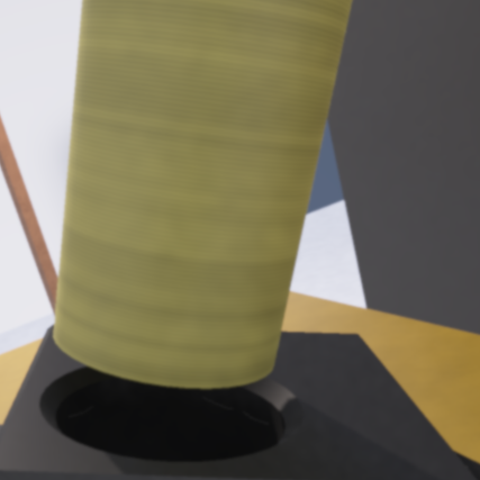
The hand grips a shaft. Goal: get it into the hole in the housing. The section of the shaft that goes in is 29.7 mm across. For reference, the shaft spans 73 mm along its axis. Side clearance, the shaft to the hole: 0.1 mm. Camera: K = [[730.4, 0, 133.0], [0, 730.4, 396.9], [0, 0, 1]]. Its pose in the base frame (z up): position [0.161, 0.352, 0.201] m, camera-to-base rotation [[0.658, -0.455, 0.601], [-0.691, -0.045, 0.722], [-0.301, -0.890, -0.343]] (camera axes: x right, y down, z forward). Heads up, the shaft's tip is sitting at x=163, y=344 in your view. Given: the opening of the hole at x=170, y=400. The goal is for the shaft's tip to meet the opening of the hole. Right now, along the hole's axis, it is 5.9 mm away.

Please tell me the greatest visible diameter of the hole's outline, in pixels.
232
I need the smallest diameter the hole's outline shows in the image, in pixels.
91
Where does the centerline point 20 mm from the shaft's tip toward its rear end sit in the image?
x=186, y=191
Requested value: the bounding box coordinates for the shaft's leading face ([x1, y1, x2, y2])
[53, 310, 273, 387]
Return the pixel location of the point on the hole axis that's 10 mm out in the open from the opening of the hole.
x=173, y=327
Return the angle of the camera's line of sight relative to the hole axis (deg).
67
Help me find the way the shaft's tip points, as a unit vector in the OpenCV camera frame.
[-0.12, 0.91, 0.39]
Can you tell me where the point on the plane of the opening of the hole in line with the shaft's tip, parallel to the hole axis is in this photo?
x=162, y=384
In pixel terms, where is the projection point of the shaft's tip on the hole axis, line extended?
x=172, y=358
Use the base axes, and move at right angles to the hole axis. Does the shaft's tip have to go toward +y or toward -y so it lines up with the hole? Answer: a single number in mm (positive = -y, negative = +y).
+4.5
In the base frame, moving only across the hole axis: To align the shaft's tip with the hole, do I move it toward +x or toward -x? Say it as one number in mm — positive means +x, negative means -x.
-3.6
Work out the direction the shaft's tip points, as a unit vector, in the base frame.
[-0.26, 0.33, -0.91]
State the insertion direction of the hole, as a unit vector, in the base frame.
[-0.20, 0.26, -0.95]
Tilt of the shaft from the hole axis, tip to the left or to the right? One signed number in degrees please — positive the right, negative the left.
-6
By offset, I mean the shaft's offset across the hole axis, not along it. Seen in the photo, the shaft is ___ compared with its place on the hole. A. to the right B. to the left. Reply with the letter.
B
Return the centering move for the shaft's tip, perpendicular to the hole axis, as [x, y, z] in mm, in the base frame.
[-3.6, -4.5, -0.5]
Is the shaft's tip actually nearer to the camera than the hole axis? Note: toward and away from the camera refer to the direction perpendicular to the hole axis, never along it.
No
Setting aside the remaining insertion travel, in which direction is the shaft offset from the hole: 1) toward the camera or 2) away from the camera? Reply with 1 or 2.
2
